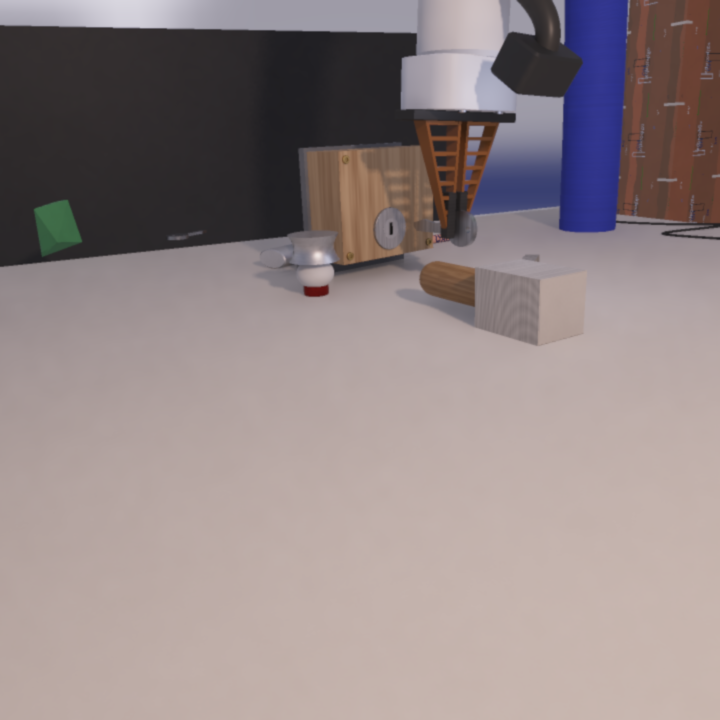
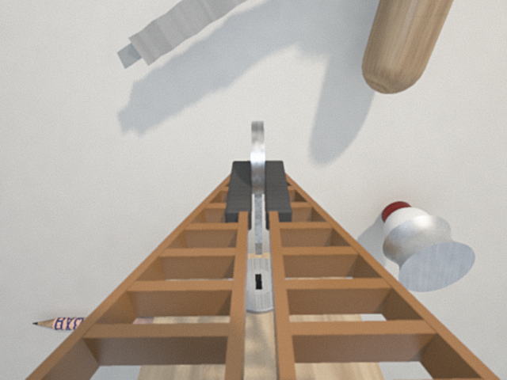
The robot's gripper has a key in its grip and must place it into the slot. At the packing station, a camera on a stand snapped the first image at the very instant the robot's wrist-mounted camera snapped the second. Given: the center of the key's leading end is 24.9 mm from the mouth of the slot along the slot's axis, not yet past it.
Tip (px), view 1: [415, 224]
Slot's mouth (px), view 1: [391, 228]
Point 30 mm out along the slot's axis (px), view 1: [420, 231]
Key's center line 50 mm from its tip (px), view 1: [469, 229]
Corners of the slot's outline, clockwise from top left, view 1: [389, 222], [392, 222], [392, 234], [389, 235]
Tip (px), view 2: [258, 252]
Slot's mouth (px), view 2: [258, 281]
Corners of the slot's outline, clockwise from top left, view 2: [254, 274], [261, 273], [262, 289], [255, 289]
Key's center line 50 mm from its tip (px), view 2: [257, 139]
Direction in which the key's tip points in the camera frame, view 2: [0.01, 0.83, 0.56]
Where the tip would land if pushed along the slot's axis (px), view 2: [259, 290]
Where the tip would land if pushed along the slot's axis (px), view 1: [390, 221]
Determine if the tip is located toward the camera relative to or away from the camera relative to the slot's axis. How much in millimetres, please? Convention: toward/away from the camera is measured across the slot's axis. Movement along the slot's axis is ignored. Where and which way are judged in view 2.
Toward, 5 mm
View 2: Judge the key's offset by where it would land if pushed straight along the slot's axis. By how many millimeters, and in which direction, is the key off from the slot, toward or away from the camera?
5 mm toward the camera
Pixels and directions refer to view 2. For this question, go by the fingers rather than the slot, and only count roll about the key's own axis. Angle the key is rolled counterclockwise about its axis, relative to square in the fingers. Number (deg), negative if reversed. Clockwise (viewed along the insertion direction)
0
